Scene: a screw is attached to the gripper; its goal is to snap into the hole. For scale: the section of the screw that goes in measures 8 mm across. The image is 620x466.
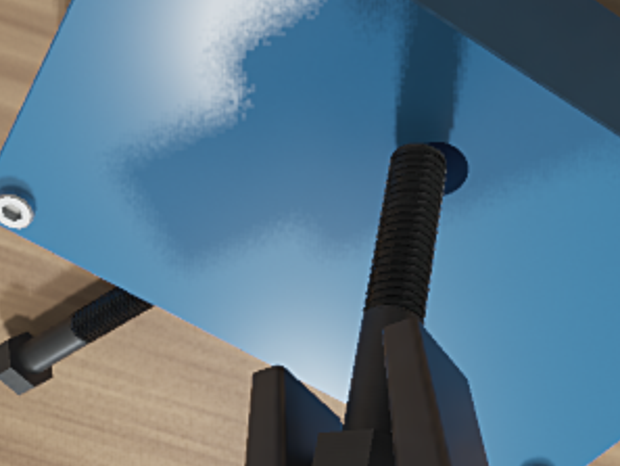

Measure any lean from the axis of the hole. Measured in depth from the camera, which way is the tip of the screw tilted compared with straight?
Toward the camera

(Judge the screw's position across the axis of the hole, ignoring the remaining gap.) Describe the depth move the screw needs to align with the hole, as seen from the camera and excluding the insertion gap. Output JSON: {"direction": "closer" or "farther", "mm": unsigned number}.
{"direction": "farther", "mm": 3.0}

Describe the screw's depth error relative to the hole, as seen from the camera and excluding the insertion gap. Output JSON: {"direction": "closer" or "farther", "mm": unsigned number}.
{"direction": "closer", "mm": 3.0}

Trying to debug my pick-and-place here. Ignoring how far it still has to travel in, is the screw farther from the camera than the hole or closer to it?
Closer

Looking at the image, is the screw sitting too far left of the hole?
Yes

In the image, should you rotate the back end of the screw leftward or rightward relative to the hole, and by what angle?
Rightward, 6°

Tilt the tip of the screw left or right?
Left

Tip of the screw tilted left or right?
Right
